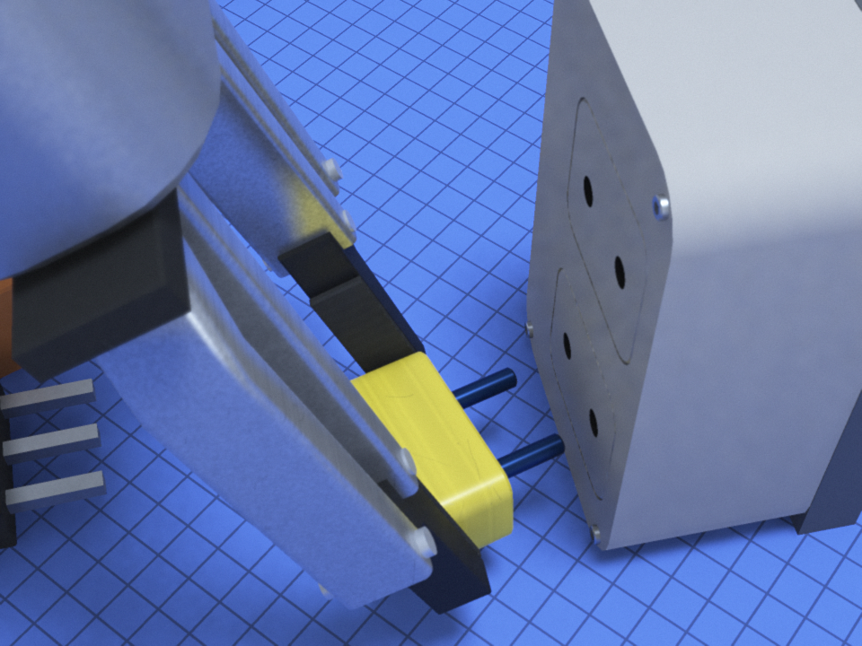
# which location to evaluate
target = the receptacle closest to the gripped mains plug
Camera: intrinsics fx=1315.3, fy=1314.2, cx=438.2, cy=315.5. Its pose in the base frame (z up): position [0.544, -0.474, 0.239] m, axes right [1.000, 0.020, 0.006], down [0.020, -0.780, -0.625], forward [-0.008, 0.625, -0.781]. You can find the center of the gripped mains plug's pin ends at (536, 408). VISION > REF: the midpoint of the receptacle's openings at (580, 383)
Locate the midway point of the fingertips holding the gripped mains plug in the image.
(430, 469)

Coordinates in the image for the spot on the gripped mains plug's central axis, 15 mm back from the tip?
(469, 438)

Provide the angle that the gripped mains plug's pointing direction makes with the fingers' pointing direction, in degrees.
70

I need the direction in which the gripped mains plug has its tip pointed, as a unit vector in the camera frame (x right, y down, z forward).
[0.89, -0.37, 0.27]

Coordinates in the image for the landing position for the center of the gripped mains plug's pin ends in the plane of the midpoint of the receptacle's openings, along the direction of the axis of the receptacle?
(577, 401)

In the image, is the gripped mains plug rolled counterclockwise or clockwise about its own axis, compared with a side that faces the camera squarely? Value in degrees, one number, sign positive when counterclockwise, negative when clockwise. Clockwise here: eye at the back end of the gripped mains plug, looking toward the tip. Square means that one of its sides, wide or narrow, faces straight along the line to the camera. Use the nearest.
34

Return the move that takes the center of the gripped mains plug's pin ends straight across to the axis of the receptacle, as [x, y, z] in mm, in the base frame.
[0.0, 0.1, 5.9]

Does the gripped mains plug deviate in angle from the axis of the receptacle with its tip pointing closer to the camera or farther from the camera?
farther

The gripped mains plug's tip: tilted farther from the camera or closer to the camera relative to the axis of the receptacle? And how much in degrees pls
7 deg farther

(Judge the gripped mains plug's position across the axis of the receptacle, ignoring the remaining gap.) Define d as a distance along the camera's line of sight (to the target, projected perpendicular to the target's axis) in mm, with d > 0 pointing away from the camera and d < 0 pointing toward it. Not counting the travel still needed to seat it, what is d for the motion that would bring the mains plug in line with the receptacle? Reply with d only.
-4.8

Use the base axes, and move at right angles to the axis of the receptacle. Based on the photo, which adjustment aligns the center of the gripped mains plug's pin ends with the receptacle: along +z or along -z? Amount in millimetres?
5.9 mm +z

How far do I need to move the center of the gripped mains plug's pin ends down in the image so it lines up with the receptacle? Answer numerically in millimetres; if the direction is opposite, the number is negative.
-3.4

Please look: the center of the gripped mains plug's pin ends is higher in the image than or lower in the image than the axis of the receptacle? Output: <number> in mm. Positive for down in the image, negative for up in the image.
3.4

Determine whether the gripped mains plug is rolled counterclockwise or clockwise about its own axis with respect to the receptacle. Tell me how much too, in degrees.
4 deg counterclockwise

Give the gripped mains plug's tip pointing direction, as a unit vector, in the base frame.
[0.88, 0.47, 0.03]

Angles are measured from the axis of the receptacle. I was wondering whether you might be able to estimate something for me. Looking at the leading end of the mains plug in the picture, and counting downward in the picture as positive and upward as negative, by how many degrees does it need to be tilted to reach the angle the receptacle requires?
+13°

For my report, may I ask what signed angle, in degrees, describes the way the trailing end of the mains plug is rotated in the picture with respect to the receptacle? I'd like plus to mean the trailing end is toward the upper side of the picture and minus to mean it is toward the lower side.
-13°

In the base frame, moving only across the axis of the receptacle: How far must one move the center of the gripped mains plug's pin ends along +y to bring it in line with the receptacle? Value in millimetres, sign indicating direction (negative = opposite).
0.1
